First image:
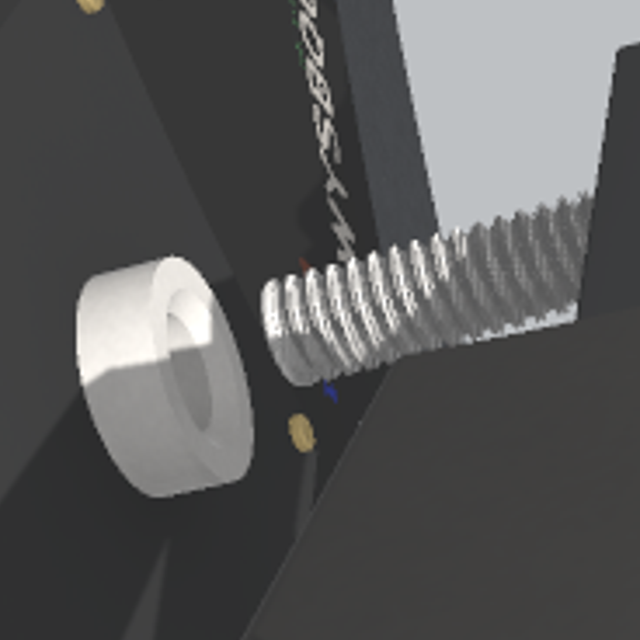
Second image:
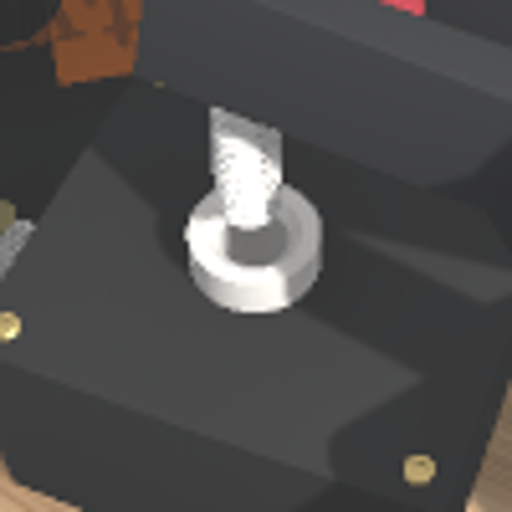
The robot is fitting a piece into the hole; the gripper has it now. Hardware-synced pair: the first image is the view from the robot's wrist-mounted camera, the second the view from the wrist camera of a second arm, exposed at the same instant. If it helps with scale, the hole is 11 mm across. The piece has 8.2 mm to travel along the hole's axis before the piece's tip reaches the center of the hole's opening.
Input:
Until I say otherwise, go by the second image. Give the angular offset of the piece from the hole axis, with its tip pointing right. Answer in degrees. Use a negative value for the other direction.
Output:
0
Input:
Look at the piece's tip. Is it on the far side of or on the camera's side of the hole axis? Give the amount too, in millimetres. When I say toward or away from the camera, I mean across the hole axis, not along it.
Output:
Camera's side, 1.4 mm
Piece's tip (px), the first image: (282, 334)
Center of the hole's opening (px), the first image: (203, 368)
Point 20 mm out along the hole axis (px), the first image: (416, 313)
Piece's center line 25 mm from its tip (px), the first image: (557, 257)
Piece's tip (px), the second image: (249, 203)
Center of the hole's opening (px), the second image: (254, 230)
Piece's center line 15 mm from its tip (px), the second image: (245, 135)
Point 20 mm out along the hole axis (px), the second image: (250, 143)
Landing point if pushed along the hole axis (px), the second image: (250, 237)
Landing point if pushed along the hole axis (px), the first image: (196, 356)
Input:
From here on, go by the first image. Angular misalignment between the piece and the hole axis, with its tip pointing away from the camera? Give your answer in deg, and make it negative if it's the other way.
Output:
0
